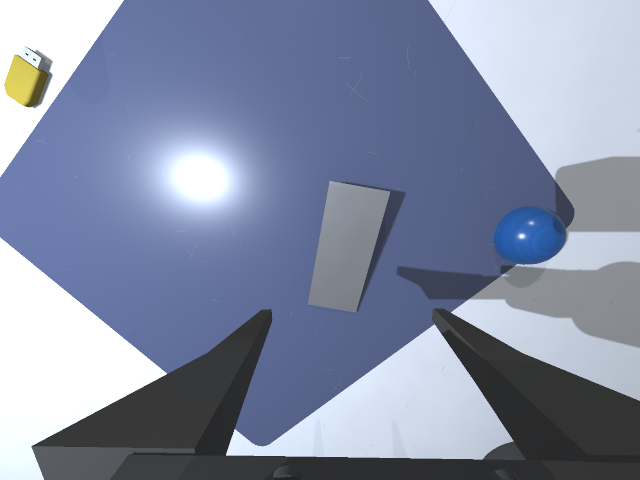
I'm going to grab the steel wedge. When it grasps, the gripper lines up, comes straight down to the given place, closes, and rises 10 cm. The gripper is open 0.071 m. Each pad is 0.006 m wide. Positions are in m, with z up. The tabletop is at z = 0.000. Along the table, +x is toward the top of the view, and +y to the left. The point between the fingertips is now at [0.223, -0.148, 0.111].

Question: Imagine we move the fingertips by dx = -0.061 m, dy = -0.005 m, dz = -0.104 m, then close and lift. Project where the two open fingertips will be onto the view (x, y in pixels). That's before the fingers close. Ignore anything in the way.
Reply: [305, 313] and [381, 313]

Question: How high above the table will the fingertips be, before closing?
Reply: 0.007 m

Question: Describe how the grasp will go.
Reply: The fingers miss it, and close on air.
